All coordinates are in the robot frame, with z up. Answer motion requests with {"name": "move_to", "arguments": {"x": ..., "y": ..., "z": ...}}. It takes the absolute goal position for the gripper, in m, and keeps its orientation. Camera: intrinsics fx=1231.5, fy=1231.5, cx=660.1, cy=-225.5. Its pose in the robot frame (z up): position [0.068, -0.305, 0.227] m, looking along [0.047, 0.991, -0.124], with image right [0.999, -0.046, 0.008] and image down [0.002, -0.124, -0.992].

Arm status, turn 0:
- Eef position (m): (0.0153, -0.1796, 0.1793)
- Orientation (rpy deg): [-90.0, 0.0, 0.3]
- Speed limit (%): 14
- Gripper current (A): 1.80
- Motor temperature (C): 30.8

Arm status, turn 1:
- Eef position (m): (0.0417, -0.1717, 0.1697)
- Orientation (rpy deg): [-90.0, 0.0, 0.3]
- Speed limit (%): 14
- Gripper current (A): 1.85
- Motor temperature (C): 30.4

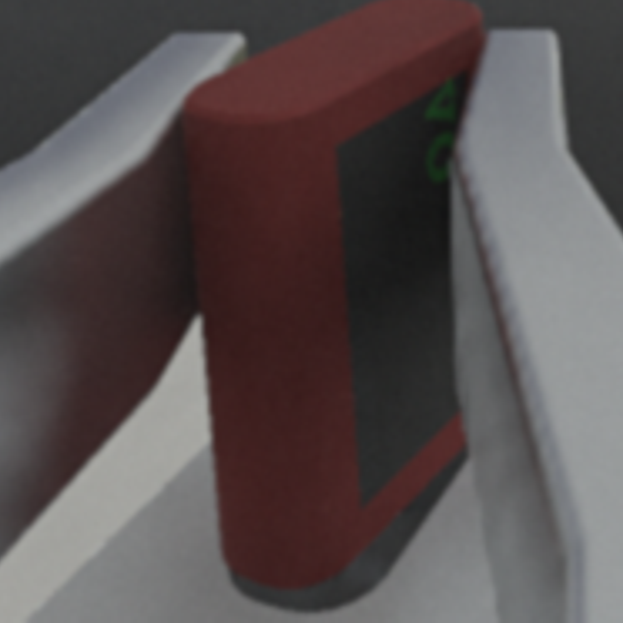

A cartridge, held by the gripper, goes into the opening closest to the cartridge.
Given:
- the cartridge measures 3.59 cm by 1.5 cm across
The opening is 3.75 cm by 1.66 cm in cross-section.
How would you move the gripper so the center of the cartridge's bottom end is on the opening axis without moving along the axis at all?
{"name": "move_to", "arguments": {"x": 0.0421, "y": -0.1722, "z": 0.1697}}
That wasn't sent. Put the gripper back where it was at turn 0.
{"name": "move_to", "arguments": {"x": 0.0153, "y": -0.1796, "z": 0.1793}}
